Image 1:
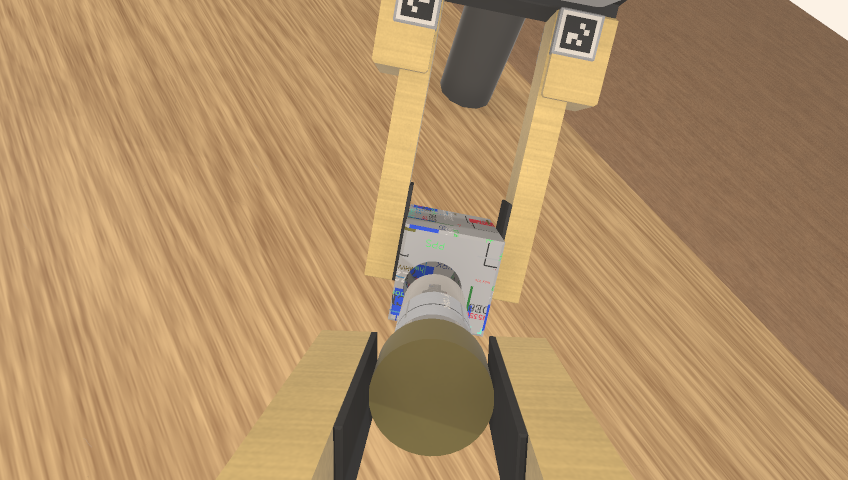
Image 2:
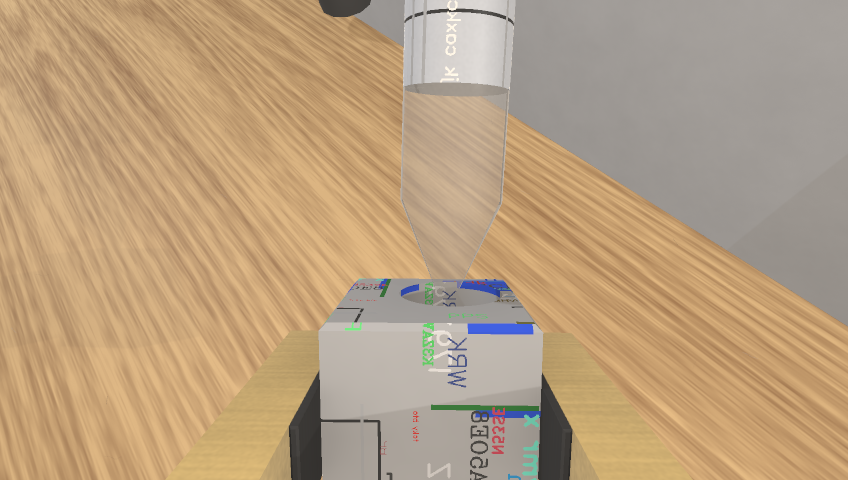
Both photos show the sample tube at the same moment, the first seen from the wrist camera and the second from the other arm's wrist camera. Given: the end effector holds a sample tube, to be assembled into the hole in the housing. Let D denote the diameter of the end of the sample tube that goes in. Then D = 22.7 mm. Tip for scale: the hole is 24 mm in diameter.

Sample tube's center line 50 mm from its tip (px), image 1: [433, 333]
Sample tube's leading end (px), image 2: [447, 288]
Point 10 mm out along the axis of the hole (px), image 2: [451, 250]
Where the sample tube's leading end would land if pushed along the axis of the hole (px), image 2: [447, 293]

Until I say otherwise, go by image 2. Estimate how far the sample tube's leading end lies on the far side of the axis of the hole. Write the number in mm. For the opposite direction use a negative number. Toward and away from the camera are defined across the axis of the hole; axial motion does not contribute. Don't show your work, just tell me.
-0.6

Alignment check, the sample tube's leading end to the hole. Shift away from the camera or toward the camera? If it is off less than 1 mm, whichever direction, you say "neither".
neither
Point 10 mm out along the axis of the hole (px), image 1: [432, 298]
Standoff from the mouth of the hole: 1.2 mm
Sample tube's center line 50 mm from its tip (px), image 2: [457, 61]
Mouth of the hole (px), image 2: [450, 292]
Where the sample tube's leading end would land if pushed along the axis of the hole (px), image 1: [434, 288]
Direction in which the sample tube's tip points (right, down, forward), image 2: [-0.03, 0.98, 0.19]
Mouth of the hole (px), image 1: [432, 289]
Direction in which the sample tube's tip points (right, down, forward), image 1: [0.03, -0.16, 0.99]

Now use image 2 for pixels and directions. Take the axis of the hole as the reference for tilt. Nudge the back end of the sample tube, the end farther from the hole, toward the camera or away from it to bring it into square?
Away from it

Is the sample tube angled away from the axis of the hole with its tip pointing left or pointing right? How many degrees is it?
Left, 2°

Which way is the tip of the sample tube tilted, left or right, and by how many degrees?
Left, 2 degrees
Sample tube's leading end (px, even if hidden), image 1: [434, 289]
